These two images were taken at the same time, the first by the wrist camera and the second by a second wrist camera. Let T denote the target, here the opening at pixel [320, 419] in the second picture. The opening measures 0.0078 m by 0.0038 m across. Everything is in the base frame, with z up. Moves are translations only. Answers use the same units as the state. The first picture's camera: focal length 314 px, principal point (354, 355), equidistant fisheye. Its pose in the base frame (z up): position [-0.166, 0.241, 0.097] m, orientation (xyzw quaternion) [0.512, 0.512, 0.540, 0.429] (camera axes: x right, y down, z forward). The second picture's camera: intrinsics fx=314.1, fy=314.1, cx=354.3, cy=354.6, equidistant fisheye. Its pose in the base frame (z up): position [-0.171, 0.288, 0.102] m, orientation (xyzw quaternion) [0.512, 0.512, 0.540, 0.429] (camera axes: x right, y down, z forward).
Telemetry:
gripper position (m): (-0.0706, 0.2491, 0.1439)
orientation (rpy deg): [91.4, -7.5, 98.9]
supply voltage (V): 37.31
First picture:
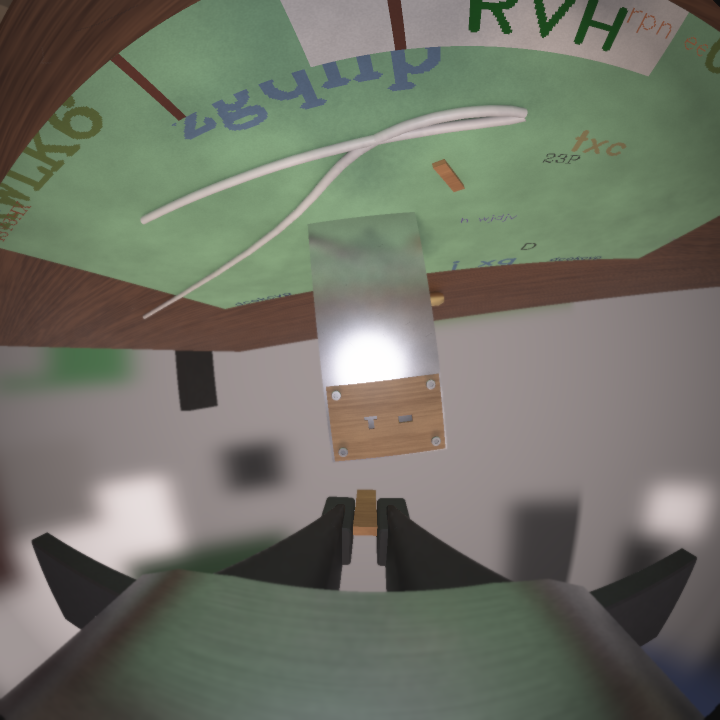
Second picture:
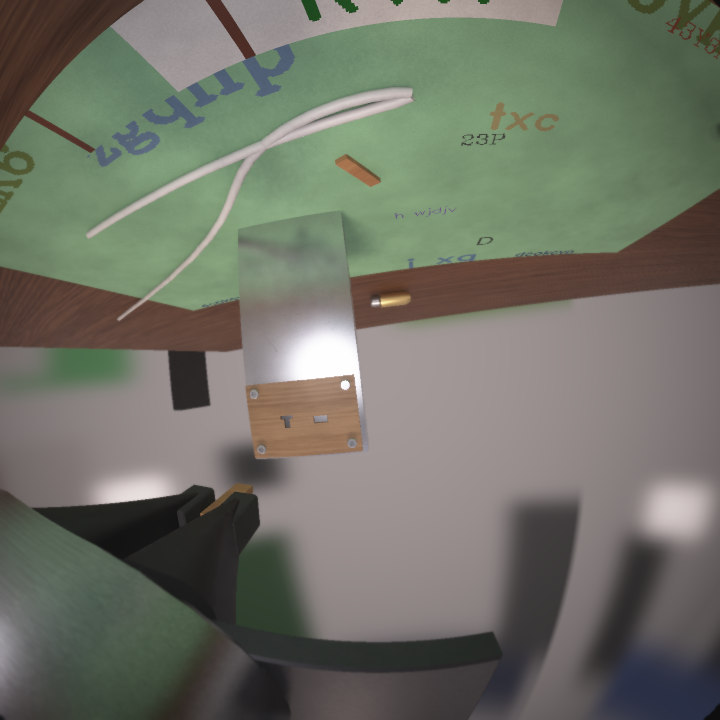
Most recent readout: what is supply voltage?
37.31 V
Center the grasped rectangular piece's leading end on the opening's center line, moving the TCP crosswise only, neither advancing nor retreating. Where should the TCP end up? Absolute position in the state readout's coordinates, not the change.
(-0.0743, 0.2721, 0.1272)
